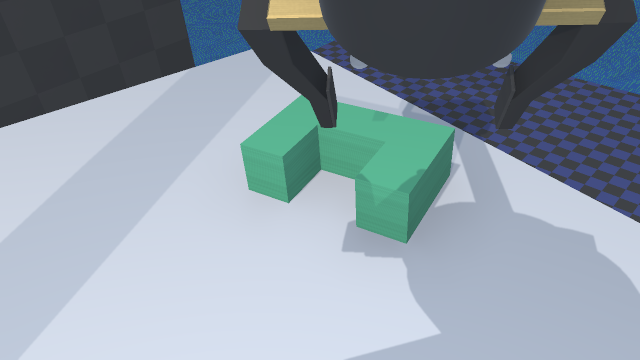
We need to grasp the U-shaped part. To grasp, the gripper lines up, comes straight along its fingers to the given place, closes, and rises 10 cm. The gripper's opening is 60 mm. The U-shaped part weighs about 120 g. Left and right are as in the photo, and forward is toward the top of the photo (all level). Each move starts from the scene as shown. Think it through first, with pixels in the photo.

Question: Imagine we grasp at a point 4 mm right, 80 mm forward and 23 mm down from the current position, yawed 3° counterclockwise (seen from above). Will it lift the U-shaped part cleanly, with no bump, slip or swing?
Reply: Open fingertips: (341, 81) and (453, 78)
Their height above the table: 48 mm
Way in: clear.
Between the pads: nothing. They close 18 mm short of it.
Answer: No.

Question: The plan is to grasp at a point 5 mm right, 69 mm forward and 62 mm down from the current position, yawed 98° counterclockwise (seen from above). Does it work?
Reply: Open fingertips: (393, 123) and (407, 181)
Their height above the table: 10 mm
Way in: a finger hits the U-shaped part at (441, 147).
Answer: No.

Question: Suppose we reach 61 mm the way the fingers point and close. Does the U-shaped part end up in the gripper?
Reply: Open fingertips: (347, 177) and (469, 179)
Their height above the table: 18 mm
Way in: clear.
The fingers overlap it by 17 mm from their tips.
Width at the pads: 34 mm
Once gripped, the pads press on it head-on.
Weight: about 120 g
Center of mass: (351, 156)
The pads can hold that.
Answer: Yes.

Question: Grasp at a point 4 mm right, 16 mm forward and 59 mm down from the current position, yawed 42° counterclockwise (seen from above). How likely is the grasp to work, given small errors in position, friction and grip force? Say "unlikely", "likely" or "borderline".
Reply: Open fingertips: (362, 233) and (454, 182)
Their height above the table: 12 mm
Way in: clear.
The fingers overlap it by 20 mm from their tips.
They meet a corner or a slope.
That's too steep for friction to hold.
Answer: unlikely

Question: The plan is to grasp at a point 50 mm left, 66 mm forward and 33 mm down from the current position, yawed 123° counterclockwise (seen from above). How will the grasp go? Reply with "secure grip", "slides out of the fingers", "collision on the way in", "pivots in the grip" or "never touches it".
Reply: Open fingertips: (278, 92) and (323, 140)
Their height above the table: 38 mm
Way in: clear.
Between the pads: nothing. They close 6 mm short of it.
Answer: never touches it

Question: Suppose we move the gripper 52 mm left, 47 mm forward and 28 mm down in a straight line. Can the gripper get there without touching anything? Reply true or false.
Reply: Path of the gripper's tip: (414, 116) to (292, 124)
Height above the table: 71 mm to 43 mm
Nothing is in the way.
Answer: true
